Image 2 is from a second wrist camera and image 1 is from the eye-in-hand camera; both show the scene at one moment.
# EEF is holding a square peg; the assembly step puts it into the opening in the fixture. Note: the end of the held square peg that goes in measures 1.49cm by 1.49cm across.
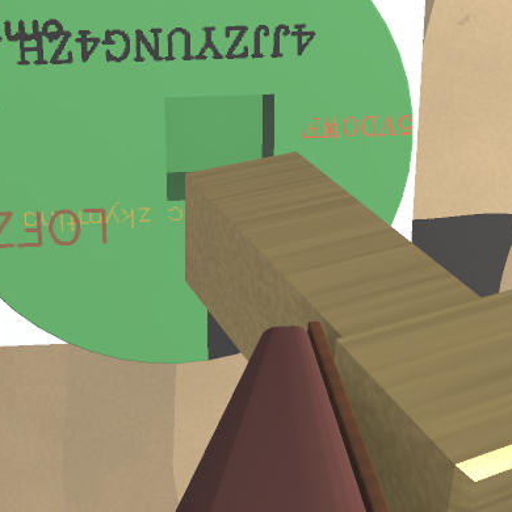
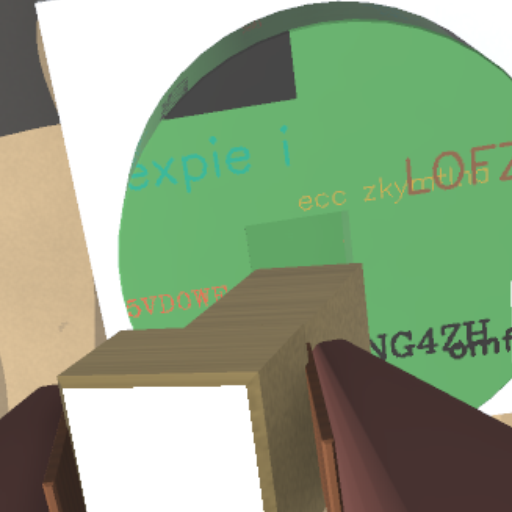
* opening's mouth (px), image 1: (220, 148)
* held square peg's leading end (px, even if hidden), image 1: (237, 212)
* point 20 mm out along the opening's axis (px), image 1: (234, 196)
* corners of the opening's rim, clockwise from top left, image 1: (164, 97), (274, 94), (273, 197), (167, 200)
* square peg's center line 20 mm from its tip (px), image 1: (321, 298)
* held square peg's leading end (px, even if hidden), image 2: (316, 316)
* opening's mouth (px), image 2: (302, 267)
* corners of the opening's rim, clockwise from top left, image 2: (244, 226), (348, 210), (357, 306), (258, 321)
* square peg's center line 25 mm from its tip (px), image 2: (260, 377)
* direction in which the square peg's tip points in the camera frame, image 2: [0.35, -0.38, 0.86]
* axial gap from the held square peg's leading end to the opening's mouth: 23 mm
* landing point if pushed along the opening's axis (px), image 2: (301, 261)
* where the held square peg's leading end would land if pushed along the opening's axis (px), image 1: (220, 154)

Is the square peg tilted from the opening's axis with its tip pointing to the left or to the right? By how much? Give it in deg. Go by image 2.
19° right

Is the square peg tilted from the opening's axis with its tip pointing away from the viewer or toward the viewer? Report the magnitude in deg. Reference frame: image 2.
10° away

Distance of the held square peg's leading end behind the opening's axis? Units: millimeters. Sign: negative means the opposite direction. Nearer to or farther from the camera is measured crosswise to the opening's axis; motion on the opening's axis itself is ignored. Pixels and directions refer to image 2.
-1

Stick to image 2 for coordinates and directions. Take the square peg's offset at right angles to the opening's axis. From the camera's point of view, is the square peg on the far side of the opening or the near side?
The near side

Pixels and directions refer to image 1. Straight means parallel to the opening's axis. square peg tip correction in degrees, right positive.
18

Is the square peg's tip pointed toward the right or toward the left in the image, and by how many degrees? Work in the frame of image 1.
Toward the left, 18°
